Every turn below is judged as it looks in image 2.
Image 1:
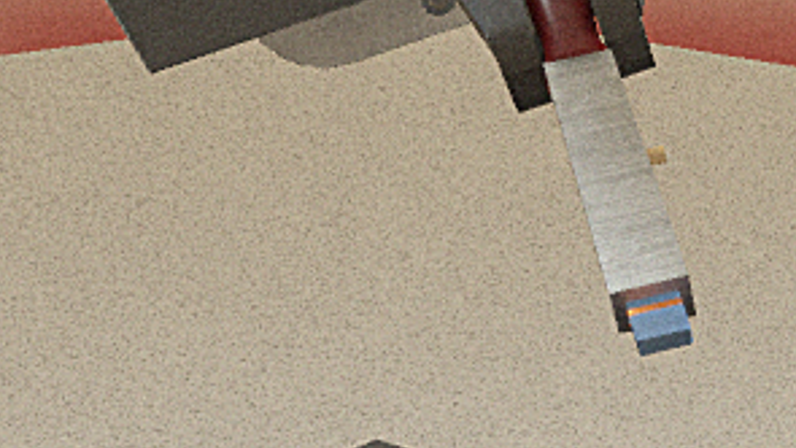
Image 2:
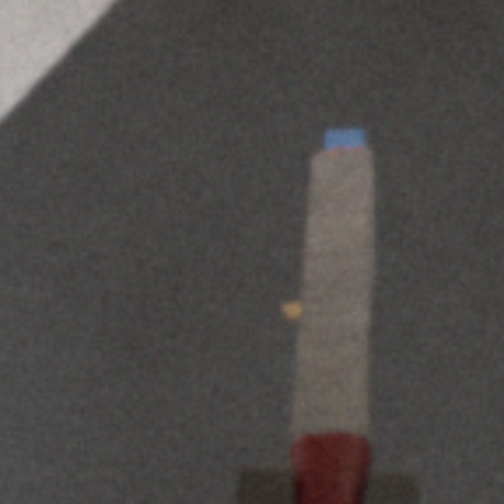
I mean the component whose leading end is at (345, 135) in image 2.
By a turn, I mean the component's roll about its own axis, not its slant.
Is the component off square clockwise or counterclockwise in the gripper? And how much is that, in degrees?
Counterclockwise, 7 degrees
